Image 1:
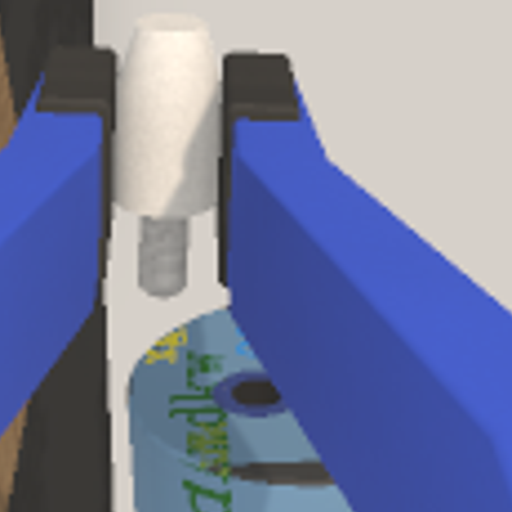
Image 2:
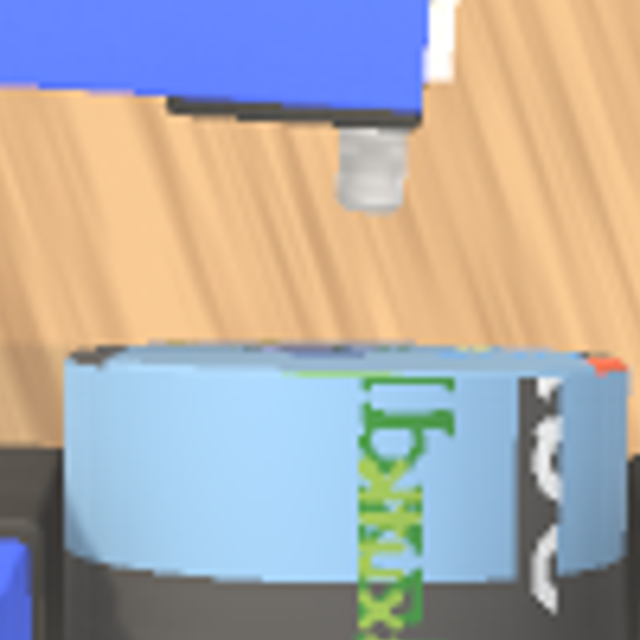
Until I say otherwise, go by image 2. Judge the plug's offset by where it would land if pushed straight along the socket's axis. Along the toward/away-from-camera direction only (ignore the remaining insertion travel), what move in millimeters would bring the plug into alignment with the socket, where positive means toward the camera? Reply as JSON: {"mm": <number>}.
{"mm": 10.3}
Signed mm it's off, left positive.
-4.3 mm
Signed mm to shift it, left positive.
4.3 mm
